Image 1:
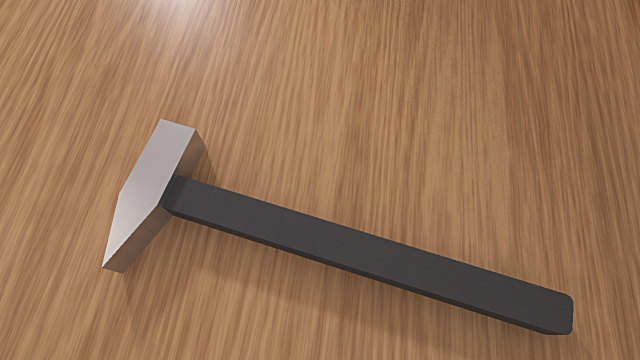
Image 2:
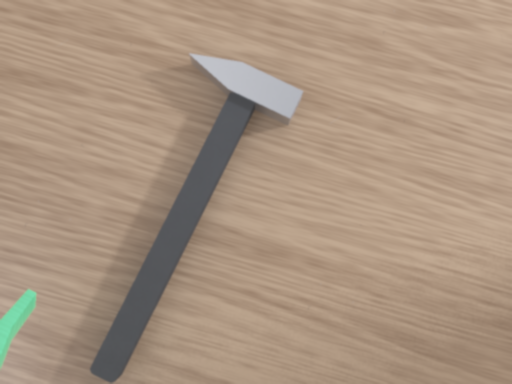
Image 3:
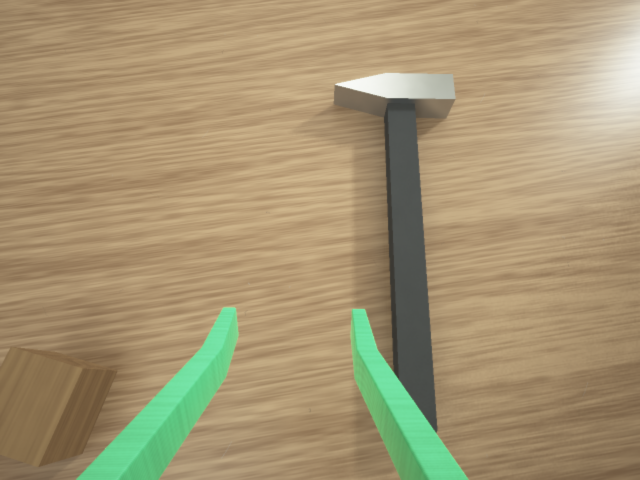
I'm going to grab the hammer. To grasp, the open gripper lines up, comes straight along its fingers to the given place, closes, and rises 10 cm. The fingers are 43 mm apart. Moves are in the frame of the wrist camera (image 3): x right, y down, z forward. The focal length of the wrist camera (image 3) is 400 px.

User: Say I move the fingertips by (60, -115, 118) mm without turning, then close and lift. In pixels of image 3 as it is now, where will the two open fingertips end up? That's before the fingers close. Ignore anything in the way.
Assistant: (362, 114) and (426, 115)

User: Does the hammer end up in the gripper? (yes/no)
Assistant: no

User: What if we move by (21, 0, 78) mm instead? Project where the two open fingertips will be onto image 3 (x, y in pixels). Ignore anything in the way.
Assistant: (302, 294) and (377, 294)

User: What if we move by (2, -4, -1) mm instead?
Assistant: (242, 313) and (357, 314)

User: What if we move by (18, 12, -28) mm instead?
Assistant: (276, 381) and (416, 382)
